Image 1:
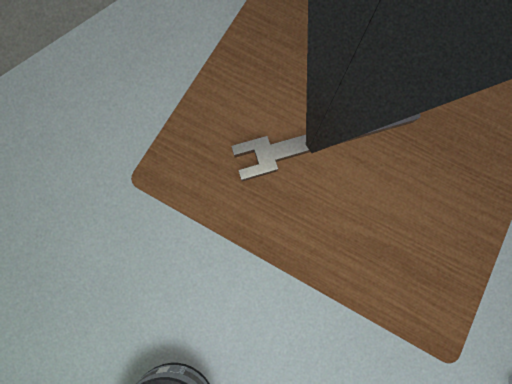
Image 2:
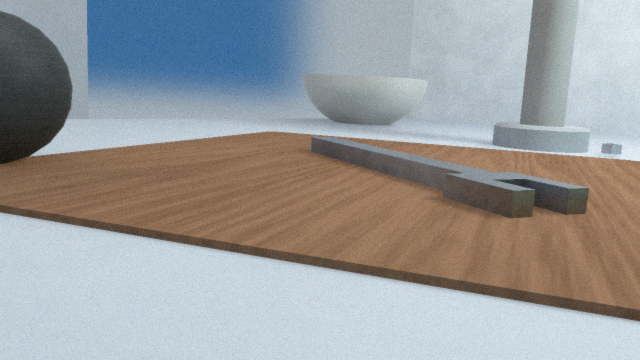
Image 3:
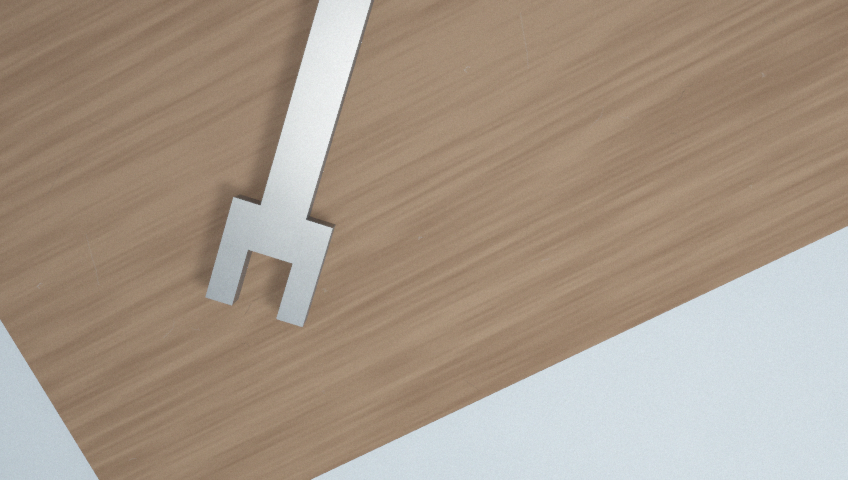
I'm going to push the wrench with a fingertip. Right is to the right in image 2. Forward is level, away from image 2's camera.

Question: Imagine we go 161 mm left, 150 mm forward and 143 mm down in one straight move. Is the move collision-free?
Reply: Yes
